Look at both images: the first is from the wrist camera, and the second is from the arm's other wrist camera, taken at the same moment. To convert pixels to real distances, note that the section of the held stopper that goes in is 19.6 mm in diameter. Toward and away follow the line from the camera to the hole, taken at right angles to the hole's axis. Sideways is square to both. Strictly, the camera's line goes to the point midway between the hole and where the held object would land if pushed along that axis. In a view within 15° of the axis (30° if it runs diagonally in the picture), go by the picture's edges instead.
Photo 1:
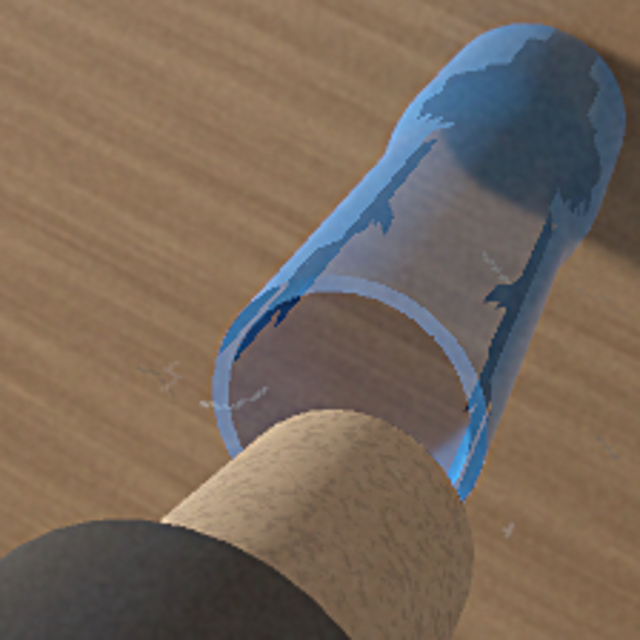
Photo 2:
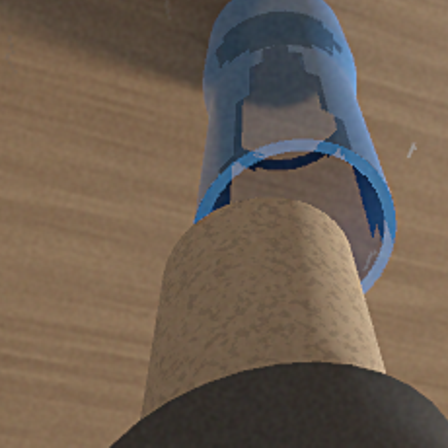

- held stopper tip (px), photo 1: (345, 540)
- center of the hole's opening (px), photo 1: (346, 411)
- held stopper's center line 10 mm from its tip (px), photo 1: (292, 614)
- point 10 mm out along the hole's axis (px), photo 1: (303, 480)
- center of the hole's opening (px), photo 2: (297, 233)
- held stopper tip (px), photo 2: (260, 277)
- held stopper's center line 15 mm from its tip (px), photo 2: (267, 389)
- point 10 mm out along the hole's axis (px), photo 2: (301, 277)
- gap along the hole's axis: 12.9 mm
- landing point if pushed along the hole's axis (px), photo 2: (259, 220)
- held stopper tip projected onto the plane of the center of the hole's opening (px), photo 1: (395, 443)
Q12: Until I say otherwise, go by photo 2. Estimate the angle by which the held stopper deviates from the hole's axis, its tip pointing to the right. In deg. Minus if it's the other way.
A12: -1
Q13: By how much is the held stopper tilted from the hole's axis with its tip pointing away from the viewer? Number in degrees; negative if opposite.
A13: -8
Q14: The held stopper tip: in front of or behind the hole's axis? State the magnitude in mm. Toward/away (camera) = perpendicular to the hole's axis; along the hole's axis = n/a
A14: in front, 2.2 mm
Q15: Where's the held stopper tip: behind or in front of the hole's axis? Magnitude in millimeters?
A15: in front, 2.2 mm
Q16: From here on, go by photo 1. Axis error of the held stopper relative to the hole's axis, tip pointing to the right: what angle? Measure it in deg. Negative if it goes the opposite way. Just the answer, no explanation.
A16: 5
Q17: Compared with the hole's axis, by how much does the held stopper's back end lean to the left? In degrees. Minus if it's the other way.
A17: 5
